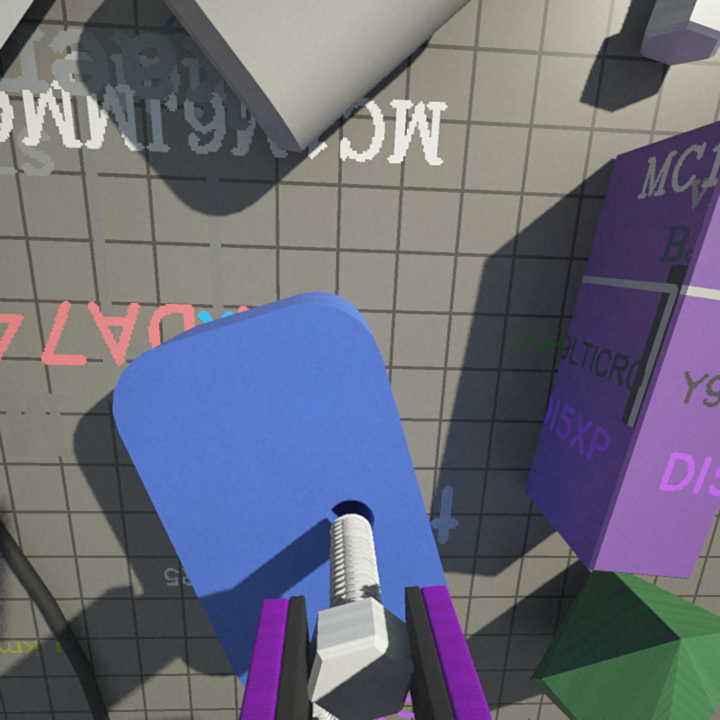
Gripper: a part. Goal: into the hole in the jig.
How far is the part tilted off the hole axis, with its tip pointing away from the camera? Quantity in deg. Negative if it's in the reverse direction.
0

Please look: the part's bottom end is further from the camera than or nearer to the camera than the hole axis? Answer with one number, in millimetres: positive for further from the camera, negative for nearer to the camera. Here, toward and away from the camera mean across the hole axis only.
0.0

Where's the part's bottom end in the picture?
(350, 531)

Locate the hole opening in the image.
(349, 521)

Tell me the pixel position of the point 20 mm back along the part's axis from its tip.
(356, 617)

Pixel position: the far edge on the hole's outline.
(351, 540)

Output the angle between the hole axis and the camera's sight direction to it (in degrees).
34

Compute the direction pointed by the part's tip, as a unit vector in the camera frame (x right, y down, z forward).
[-0.05, -0.27, 0.96]

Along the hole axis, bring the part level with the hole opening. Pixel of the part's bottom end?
(350, 521)

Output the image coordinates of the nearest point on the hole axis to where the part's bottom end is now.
(350, 531)
